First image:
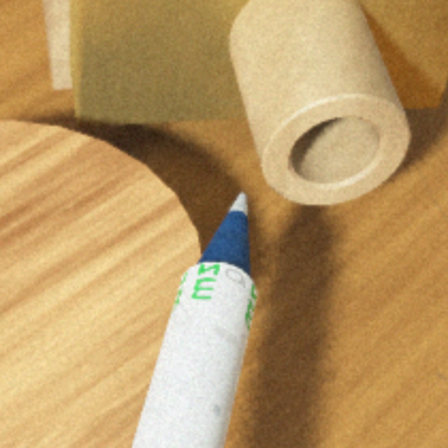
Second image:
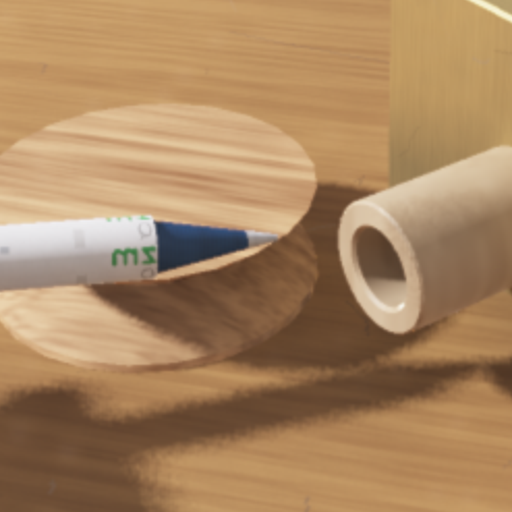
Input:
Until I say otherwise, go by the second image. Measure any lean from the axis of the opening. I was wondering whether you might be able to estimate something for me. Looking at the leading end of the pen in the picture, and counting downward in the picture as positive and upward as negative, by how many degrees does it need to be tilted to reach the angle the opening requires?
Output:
-17°
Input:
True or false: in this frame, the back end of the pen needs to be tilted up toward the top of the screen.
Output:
False
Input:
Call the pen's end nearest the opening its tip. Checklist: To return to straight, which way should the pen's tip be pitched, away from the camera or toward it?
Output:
The tip should be pitched 13° away from the camera.
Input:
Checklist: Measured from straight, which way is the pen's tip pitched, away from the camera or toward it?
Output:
The tip is pitched 13° toward the camera.
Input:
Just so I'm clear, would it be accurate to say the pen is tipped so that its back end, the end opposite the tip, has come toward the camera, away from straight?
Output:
No
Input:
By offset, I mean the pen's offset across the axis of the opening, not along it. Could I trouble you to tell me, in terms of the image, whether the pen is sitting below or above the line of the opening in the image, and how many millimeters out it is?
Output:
Above, 10.1 mm
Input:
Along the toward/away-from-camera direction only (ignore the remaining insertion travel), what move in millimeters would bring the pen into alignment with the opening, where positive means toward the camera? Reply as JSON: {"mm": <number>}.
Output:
{"mm": 11.1}
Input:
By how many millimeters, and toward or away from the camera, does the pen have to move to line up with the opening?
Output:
11.1 mm toward the camera.
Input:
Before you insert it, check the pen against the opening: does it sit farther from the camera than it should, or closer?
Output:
Farther
